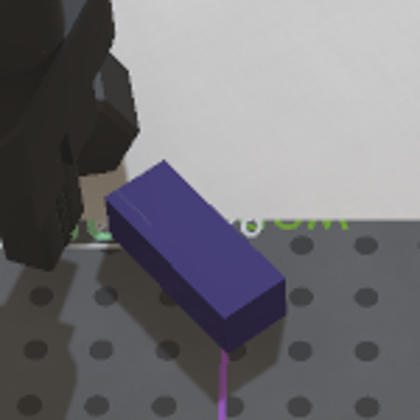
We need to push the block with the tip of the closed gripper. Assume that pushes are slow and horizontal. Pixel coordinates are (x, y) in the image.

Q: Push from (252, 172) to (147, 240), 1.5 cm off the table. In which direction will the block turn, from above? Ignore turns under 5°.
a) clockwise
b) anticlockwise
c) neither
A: b

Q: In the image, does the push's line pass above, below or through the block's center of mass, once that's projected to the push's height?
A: Above it

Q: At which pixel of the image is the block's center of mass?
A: (195, 256)
